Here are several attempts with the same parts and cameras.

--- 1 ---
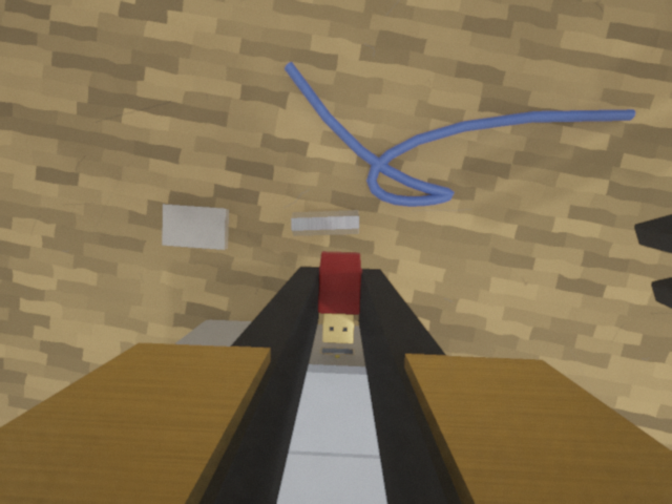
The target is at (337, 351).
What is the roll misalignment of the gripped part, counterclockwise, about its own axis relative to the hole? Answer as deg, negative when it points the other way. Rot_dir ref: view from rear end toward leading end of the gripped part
0
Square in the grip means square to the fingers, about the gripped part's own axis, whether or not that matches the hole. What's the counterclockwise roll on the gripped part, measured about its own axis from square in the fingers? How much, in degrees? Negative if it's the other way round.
0
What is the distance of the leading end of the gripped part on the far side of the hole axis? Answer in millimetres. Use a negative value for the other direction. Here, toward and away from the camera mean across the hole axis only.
0.0
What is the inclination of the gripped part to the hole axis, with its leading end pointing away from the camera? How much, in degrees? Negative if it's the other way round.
0
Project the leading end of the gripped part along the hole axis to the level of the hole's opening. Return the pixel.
(337, 351)

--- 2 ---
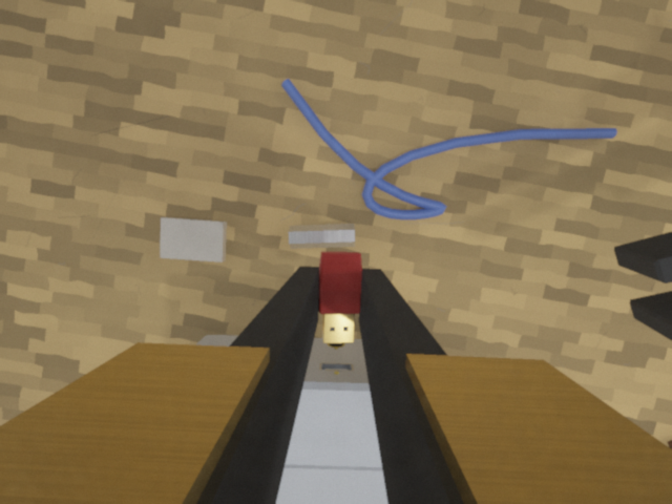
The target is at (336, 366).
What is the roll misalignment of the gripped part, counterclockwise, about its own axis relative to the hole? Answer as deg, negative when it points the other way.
8
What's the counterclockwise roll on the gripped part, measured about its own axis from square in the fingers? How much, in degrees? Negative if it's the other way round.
9
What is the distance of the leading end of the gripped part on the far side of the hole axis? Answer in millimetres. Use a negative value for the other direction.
-4.2
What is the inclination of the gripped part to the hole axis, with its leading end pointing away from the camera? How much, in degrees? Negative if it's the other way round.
-1
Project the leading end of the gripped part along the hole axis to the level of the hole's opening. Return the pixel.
(336, 372)

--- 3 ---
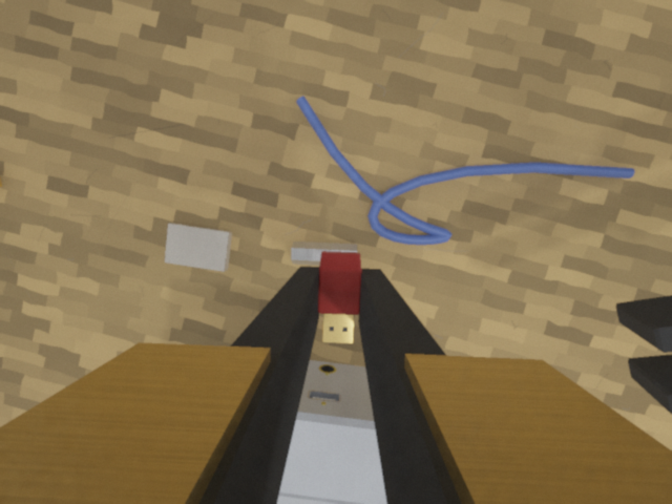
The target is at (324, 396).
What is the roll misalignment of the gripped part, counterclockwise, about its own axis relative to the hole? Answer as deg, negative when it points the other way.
1
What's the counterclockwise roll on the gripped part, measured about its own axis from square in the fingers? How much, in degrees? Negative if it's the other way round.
0
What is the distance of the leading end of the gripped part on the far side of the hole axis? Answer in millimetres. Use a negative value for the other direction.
-3.0
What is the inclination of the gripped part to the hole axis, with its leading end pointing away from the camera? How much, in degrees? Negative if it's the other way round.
0
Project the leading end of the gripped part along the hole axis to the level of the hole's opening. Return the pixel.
(330, 401)

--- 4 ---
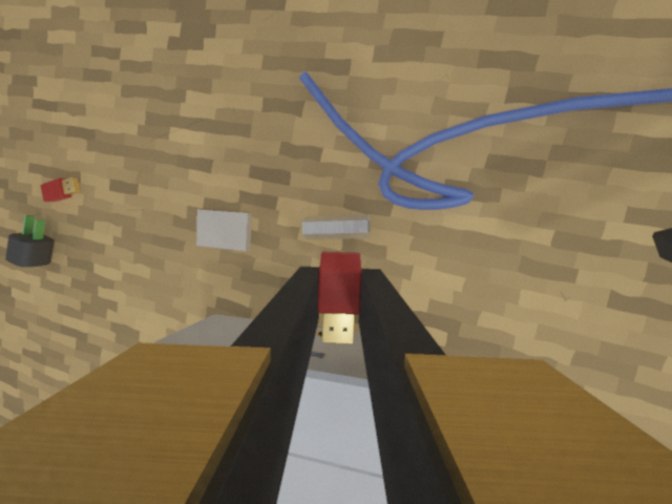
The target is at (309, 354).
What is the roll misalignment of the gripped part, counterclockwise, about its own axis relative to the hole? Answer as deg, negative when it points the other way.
13
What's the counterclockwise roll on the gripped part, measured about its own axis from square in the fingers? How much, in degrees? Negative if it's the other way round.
0
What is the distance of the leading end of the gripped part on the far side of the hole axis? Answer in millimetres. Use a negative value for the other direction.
-1.8
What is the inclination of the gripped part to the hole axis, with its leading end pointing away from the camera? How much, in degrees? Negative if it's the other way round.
0
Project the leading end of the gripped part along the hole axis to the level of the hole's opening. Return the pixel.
(337, 356)

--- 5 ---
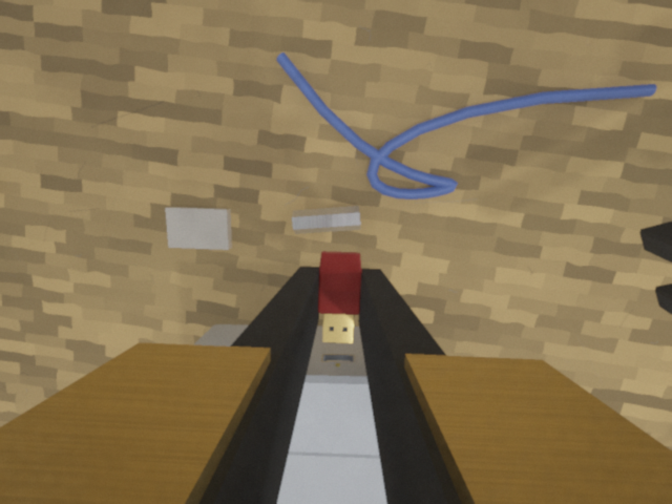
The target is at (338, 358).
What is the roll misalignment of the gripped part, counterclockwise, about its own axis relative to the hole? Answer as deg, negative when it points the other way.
2
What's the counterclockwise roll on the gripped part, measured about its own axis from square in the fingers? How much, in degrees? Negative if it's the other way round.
0
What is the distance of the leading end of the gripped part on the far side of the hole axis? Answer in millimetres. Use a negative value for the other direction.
-3.0
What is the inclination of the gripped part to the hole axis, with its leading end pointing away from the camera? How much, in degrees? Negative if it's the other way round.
-5
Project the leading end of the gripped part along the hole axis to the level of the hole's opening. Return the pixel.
(338, 362)

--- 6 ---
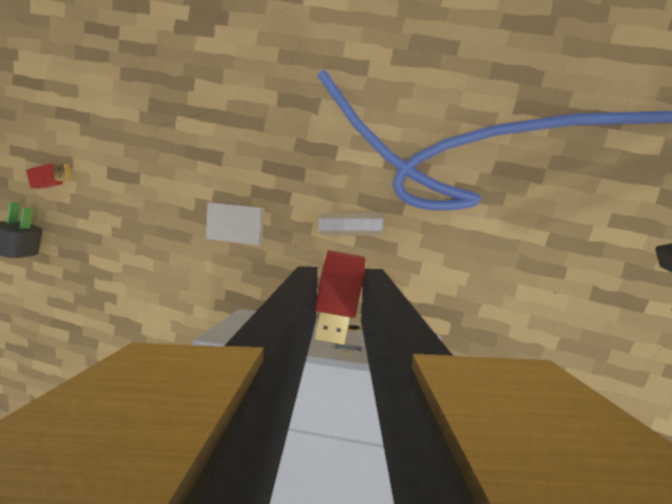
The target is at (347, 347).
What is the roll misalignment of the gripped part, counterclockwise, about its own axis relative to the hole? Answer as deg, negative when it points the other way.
8
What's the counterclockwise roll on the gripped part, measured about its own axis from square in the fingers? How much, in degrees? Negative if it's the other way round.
0
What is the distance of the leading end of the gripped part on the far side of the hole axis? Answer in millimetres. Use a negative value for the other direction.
-10.9
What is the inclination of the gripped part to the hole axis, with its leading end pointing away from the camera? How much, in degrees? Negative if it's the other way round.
1
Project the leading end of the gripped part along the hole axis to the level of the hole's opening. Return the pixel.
(328, 358)

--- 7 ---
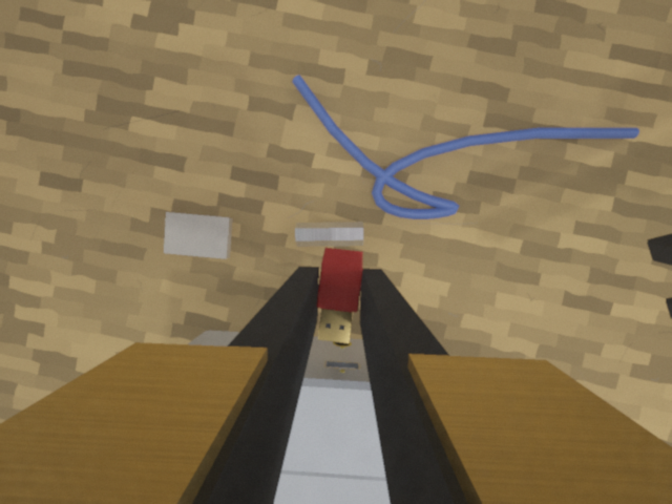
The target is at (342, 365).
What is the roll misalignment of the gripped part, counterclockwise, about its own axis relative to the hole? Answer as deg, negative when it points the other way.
0
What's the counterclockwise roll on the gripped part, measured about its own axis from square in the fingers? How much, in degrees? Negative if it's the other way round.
0
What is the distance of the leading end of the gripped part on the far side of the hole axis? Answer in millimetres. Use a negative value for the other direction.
0.7
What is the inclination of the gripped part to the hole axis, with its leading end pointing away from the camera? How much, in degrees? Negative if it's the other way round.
-9
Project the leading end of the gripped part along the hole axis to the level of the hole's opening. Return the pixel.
(332, 363)
